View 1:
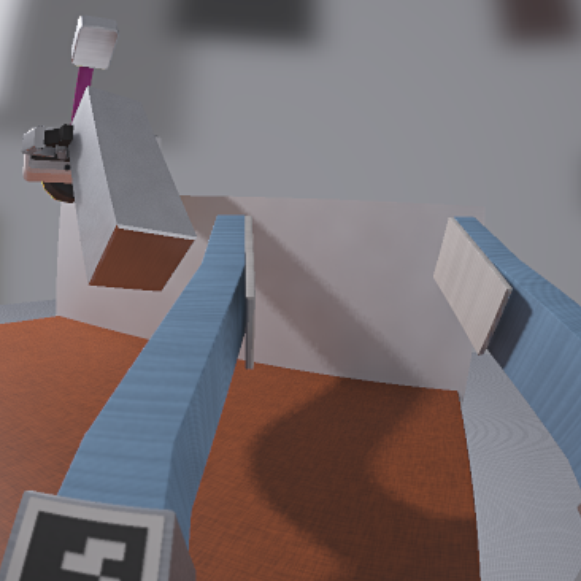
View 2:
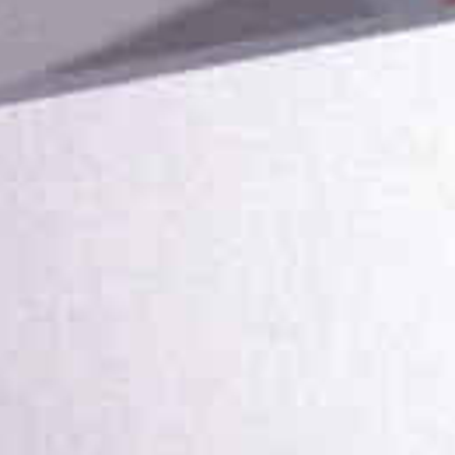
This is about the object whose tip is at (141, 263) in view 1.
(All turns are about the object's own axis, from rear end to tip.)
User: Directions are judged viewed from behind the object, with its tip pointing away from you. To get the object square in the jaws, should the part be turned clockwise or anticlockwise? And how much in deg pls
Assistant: 10 degrees clockwise

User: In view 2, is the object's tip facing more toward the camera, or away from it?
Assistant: Away

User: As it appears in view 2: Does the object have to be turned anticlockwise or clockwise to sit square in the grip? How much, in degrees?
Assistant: 10 degrees clockwise

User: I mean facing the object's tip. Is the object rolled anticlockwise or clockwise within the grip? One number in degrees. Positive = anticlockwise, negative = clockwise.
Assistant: -10

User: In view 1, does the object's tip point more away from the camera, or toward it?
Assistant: Toward
